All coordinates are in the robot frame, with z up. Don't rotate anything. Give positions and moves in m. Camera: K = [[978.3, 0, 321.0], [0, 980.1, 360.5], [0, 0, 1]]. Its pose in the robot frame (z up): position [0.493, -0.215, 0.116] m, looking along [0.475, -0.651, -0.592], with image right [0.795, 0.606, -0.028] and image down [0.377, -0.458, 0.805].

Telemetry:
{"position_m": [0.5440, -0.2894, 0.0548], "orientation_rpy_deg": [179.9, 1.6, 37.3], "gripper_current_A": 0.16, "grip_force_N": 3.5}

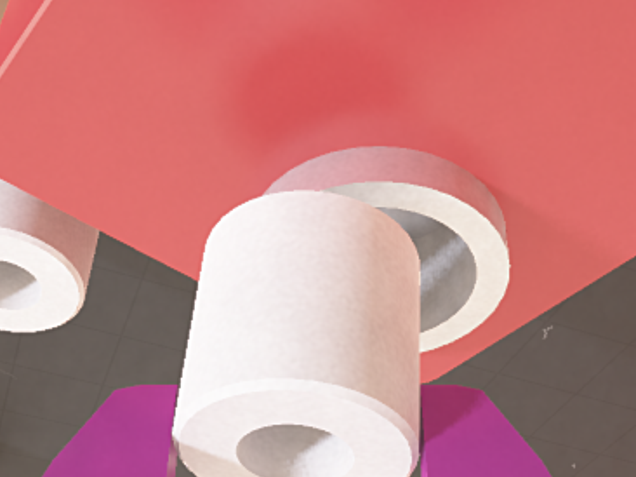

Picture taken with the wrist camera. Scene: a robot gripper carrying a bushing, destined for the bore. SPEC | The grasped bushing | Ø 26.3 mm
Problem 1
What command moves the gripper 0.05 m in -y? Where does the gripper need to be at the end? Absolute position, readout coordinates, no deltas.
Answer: [0.5440, -0.3394, 0.0548]
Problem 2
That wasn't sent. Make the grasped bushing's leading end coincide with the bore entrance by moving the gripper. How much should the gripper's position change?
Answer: [0.0139, -0.0043, -0.0090]
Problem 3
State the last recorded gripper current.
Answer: 0.16 A
